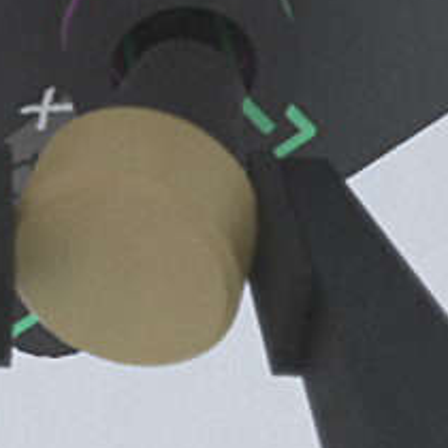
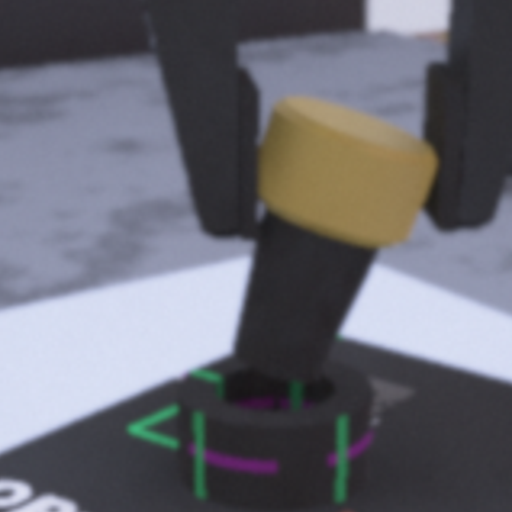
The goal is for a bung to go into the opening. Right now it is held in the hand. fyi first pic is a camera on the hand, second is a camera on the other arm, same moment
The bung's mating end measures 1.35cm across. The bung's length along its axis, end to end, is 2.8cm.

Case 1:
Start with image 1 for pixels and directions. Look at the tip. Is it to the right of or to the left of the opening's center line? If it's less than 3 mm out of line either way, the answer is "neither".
neither
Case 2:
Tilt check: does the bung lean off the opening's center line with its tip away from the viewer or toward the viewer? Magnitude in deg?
5.6 degrees away
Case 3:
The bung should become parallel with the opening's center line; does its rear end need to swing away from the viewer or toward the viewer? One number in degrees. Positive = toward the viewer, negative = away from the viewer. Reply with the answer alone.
-5.6
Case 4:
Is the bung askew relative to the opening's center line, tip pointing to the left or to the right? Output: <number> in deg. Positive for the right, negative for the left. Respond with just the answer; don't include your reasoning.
17.6
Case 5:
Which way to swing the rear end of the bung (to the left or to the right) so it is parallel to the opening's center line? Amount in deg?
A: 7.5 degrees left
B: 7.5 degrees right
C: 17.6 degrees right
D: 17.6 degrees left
C
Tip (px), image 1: (187, 88)
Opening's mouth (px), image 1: (183, 69)
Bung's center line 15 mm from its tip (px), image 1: (153, 179)
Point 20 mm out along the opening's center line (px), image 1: (213, 201)
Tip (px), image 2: (274, 362)
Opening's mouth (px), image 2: (274, 387)
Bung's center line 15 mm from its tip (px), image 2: (317, 240)
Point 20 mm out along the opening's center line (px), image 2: (275, 218)
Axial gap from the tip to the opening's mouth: 3.2 mm
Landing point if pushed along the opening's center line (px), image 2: (274, 387)
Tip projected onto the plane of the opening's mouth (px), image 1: (183, 69)
